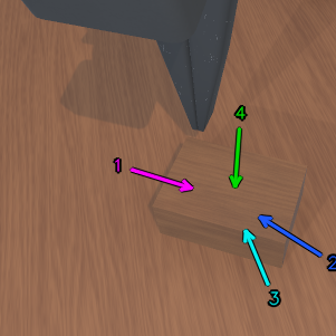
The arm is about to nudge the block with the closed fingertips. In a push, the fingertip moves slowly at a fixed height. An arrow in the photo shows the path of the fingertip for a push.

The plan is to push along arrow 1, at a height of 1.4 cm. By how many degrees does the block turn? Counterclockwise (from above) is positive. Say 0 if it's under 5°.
0
